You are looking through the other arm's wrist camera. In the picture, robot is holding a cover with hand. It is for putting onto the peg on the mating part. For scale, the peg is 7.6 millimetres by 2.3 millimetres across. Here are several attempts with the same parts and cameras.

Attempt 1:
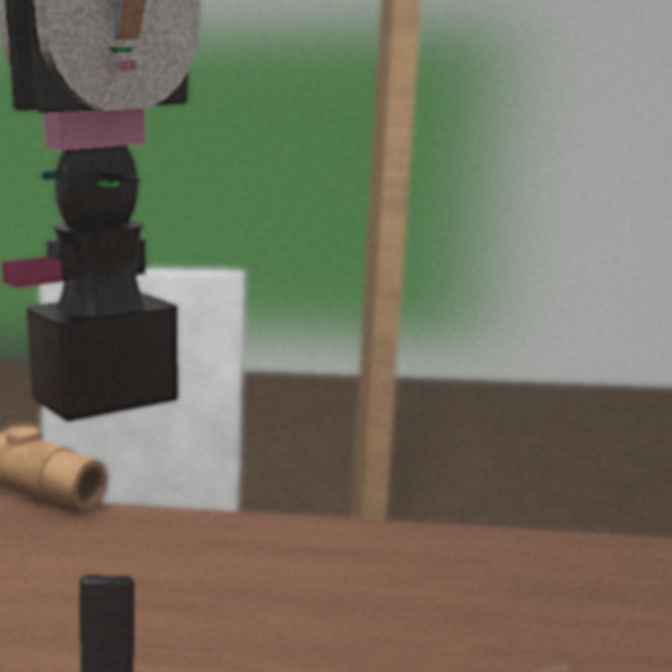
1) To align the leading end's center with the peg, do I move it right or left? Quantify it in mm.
0.3 mm right

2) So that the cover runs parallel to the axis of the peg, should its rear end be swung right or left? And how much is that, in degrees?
2° right

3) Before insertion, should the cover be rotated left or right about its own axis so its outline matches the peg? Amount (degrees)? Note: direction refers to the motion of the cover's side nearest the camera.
29° left
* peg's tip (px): (106, 576)

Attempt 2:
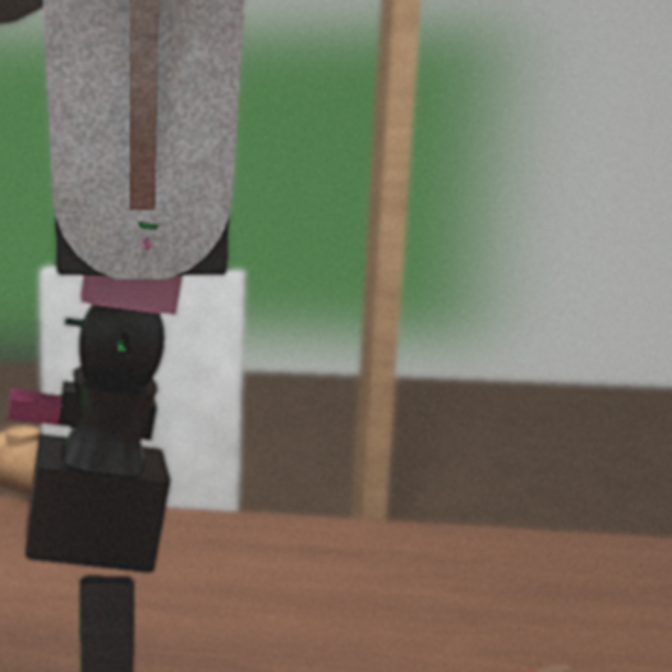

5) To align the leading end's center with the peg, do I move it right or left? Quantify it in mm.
2.5 mm right

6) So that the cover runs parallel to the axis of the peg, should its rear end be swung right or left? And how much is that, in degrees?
9° left

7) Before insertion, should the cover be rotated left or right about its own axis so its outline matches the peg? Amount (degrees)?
5° left
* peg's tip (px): (106, 576)

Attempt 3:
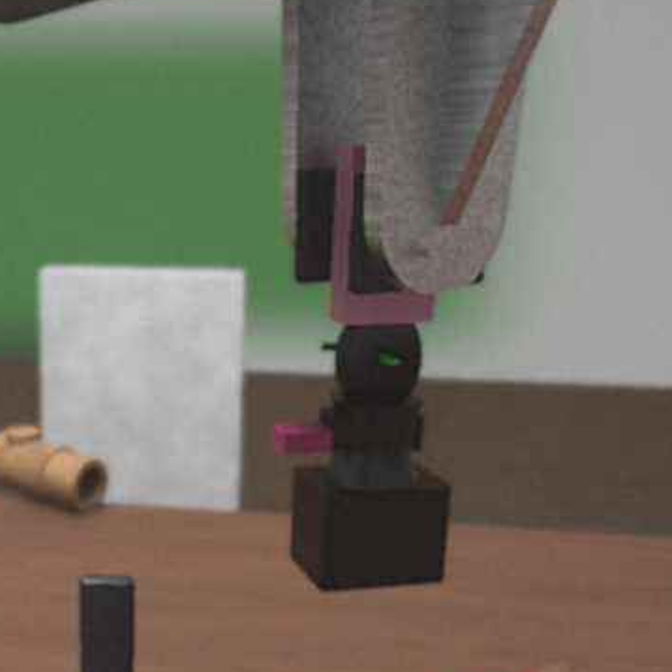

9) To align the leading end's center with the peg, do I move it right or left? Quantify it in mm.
34.6 mm left

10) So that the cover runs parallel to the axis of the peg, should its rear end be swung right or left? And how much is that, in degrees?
0°

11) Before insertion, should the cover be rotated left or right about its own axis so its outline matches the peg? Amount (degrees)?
12° left
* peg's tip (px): (106, 576)

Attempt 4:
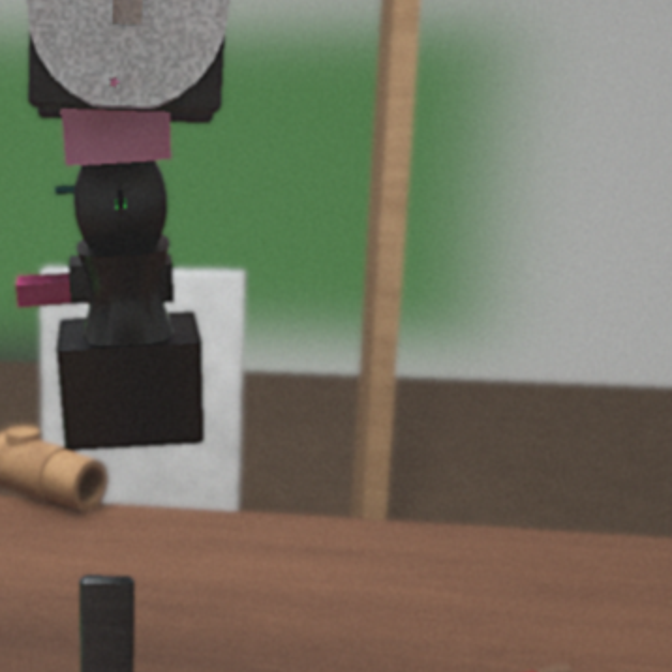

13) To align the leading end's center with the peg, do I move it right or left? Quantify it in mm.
3.5 mm left

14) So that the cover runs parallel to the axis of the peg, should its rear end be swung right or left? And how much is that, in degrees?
3° right

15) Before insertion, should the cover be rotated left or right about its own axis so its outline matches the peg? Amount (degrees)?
1° left
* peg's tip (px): (106, 576)

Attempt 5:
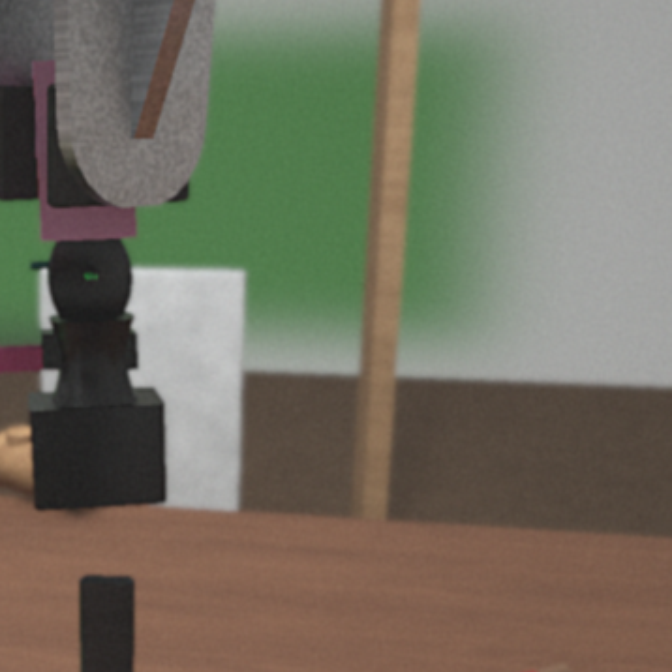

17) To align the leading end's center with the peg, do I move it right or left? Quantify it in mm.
1.2 mm right

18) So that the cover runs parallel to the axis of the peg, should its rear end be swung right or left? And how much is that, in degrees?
2° right

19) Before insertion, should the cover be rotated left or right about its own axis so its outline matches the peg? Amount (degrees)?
6° left
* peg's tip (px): (106, 576)

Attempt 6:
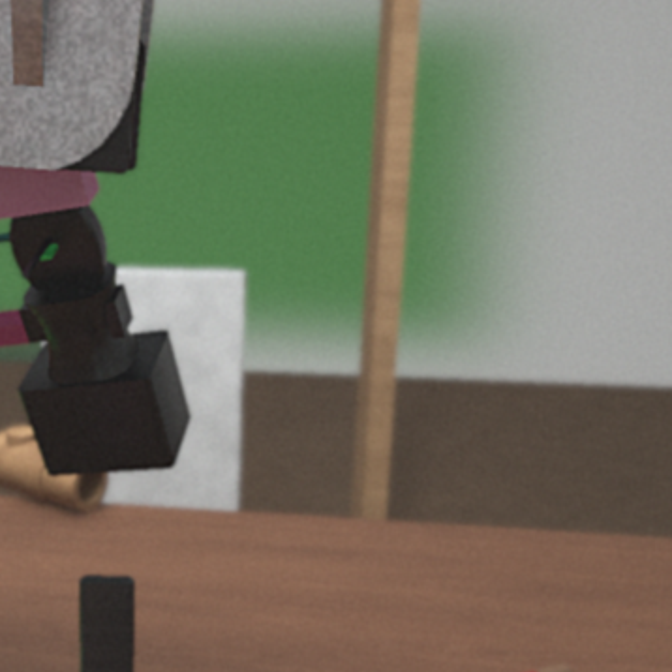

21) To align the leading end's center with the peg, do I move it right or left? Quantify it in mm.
1.8 mm left

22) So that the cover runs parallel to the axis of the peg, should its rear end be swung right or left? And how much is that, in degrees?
15° right

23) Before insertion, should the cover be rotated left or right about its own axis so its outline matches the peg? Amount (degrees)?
16° right
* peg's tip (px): (106, 576)

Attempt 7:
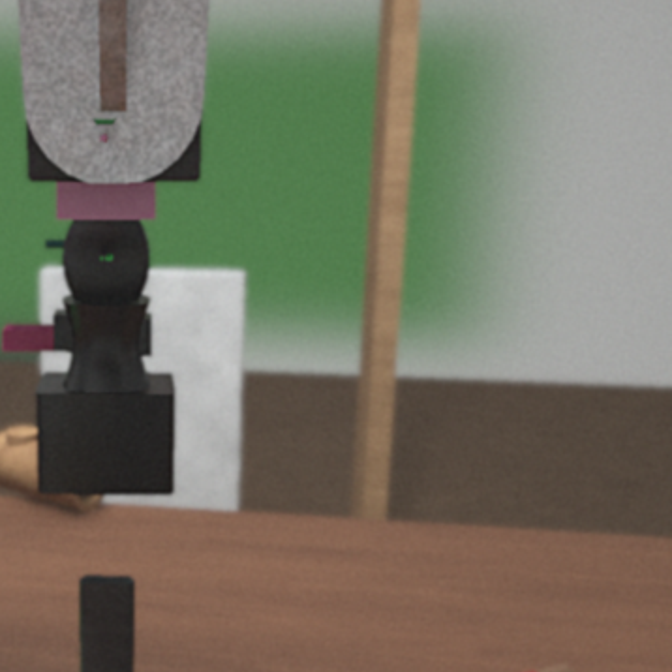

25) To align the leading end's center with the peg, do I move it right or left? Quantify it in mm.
0.0 mm

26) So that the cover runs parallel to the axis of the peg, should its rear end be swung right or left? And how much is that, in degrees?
0°

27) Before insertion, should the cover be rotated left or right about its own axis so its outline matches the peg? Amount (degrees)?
0°
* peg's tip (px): (106, 576)

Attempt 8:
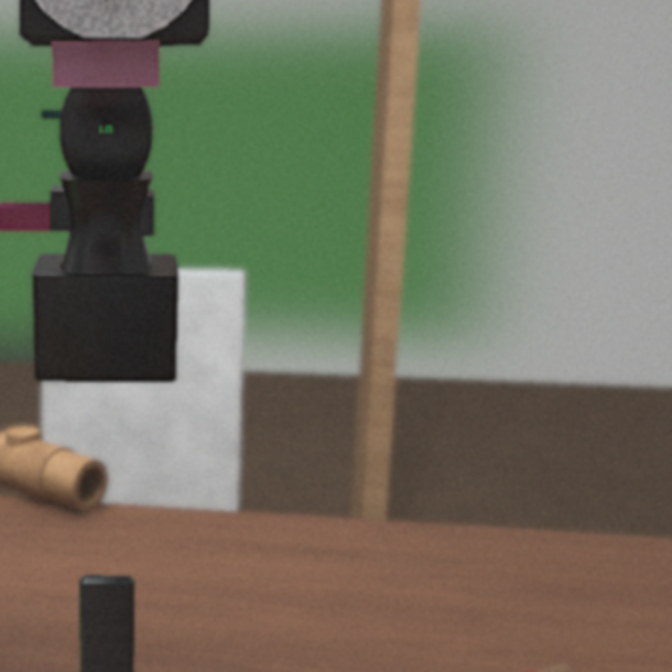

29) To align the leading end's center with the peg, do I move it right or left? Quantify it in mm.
0.0 mm

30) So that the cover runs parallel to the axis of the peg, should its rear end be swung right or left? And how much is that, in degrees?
0°

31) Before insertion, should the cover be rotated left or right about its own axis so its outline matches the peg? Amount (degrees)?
0°
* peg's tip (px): (106, 576)
